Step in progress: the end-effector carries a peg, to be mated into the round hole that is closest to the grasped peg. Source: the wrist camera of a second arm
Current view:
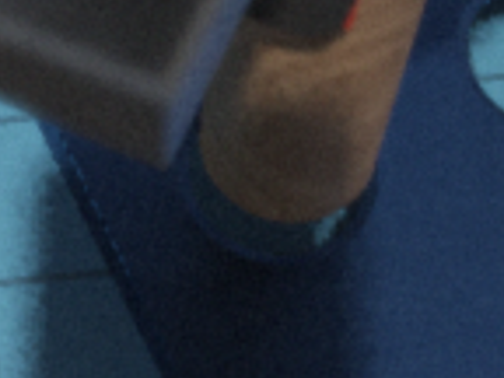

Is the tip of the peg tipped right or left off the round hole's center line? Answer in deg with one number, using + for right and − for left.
+2
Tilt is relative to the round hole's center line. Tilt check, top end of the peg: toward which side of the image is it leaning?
Left
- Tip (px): (287, 141)
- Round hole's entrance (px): (277, 169)
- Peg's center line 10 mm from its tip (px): (297, 93)
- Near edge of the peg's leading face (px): (266, 218)
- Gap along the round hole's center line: 7 mm
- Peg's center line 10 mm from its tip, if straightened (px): (300, 97)
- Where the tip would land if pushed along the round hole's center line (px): (279, 170)
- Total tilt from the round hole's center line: 3°
